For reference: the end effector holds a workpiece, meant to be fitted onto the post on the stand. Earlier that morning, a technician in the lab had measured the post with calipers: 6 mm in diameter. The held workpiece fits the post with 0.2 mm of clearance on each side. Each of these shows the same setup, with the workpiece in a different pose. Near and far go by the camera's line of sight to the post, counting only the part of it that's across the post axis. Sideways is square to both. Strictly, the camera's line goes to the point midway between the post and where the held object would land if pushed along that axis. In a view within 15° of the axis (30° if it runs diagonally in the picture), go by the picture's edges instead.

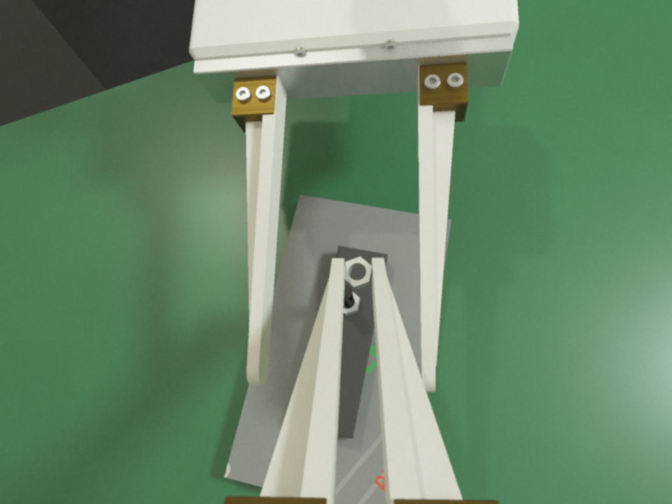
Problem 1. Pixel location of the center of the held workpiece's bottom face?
(359, 275)
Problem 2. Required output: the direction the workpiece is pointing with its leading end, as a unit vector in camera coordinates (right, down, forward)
[0.18, 0.29, 0.94]

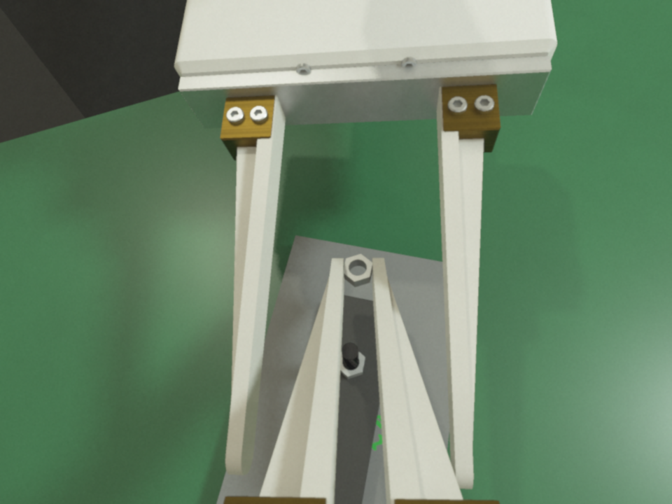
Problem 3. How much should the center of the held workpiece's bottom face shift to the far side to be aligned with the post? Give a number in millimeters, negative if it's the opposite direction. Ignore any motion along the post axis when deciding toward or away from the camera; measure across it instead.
-27
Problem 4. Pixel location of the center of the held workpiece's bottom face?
(358, 273)
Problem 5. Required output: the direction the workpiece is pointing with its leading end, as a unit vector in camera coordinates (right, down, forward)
[0.08, 0.48, 0.87]

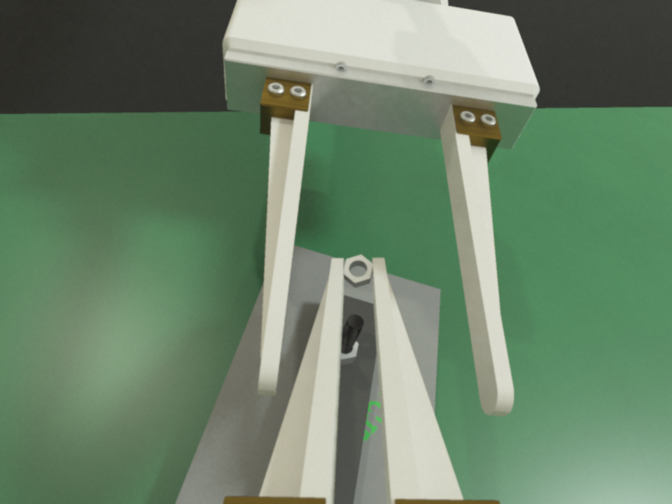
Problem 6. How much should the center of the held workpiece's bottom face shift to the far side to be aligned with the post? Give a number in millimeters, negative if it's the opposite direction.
-18
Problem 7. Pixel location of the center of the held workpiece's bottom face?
(358, 274)
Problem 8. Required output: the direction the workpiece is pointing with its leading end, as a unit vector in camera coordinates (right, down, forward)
[0.05, 0.44, 0.90]

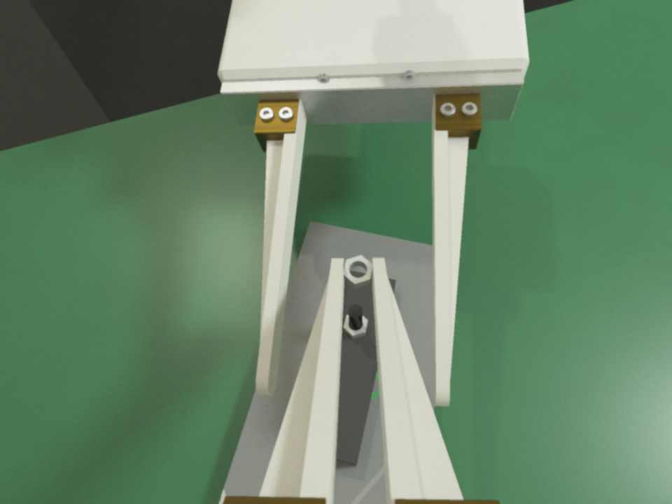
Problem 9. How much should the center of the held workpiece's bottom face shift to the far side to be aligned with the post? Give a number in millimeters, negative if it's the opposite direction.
-4
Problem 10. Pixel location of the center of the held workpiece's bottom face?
(358, 274)
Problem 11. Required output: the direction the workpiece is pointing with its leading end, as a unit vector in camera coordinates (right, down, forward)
[0.05, 0.40, 0.91]
